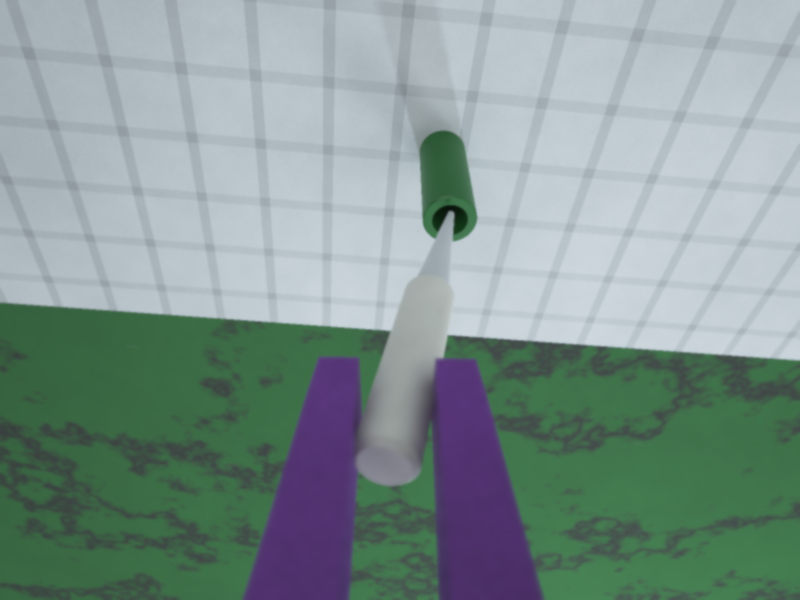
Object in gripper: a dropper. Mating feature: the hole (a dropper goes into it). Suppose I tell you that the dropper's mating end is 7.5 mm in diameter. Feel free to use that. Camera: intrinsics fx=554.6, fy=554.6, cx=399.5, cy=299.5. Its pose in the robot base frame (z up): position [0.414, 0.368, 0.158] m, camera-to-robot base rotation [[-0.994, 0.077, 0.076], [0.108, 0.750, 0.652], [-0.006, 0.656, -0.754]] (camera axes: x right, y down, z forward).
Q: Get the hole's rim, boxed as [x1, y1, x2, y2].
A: [431, 204, 468, 235]
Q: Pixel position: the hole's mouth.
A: (449, 220)
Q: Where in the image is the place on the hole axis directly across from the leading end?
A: (450, 224)
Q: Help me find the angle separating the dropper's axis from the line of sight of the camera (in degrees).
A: 26
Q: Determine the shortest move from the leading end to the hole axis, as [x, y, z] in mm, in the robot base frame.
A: [0.3, 3.0, 0.0]
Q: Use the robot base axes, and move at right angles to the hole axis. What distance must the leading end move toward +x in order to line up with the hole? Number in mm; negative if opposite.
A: 0.3
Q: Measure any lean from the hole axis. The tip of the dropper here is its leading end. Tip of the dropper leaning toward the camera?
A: No
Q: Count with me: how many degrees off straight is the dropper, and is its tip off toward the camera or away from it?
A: 8 degrees, away from the camera.
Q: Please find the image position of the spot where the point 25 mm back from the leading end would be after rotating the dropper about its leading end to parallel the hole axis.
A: (458, 276)
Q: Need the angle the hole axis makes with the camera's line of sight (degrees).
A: 33
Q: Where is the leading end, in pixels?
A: (450, 214)
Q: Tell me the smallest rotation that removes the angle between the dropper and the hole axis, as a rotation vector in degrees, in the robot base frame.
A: [-7, -10, 0]
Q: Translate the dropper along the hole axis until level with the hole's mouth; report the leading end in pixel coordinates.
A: (450, 210)
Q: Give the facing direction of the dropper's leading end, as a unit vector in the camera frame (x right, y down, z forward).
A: [0.19, -0.56, 0.81]
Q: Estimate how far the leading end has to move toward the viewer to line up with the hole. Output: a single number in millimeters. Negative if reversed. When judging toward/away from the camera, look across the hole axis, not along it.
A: -3.0
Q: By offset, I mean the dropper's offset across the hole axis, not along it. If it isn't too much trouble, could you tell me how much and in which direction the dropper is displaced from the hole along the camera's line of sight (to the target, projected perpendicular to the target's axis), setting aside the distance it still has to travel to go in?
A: 3.0 mm toward the camera
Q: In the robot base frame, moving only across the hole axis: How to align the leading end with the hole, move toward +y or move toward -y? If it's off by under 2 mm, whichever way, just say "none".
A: +y
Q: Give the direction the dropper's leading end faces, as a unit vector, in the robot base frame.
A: [-0.17, 0.13, -0.98]
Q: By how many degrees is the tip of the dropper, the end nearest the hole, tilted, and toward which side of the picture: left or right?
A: 9° to the right
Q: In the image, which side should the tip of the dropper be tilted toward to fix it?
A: Left
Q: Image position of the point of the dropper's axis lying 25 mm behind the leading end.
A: (437, 264)
